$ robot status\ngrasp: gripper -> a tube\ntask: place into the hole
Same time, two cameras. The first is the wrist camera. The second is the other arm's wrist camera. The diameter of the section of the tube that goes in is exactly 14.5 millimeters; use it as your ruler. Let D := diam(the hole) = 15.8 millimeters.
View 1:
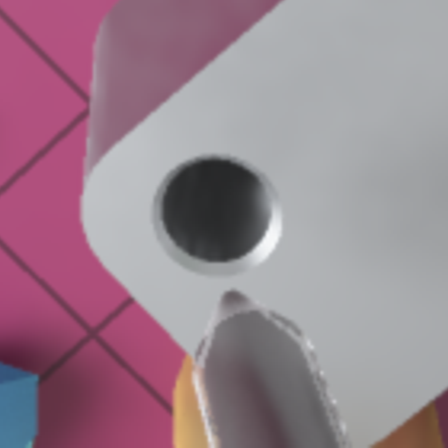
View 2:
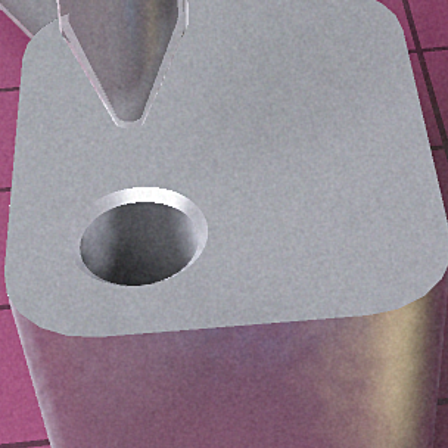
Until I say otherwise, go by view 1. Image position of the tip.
[232, 303]

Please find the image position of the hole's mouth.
[216, 216]

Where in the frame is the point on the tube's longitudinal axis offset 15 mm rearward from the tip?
[257, 379]

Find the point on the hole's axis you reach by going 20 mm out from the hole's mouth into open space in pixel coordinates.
[226, 300]

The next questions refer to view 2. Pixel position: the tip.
[129, 120]

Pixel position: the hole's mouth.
[137, 235]

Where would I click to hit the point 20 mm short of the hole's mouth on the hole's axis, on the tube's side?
[118, 115]

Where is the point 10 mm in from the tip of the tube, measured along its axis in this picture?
[125, 46]

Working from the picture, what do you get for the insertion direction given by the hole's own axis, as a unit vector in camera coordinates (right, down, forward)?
[0.04, 0.65, 0.76]

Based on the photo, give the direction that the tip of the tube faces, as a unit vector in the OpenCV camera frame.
[-0.02, 0.72, 0.69]

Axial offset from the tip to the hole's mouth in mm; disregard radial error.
19.2 mm

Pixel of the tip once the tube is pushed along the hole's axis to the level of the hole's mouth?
[147, 234]

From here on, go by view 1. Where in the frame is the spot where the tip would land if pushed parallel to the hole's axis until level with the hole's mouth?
[222, 222]

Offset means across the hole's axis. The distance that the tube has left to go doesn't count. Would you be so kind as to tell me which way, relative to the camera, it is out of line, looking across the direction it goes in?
Away from the camera

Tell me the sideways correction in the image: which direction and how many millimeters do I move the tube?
Left, 0.7 mm

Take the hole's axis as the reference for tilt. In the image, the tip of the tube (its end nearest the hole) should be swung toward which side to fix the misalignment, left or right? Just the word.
right

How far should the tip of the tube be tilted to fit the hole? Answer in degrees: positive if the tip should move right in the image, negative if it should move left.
+7°

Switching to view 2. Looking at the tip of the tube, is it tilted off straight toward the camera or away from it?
Toward

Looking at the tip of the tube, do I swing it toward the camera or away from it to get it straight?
Away

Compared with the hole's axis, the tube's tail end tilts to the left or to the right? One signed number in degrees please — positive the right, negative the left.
5

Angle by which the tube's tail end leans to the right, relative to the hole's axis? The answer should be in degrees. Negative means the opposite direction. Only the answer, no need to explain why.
5
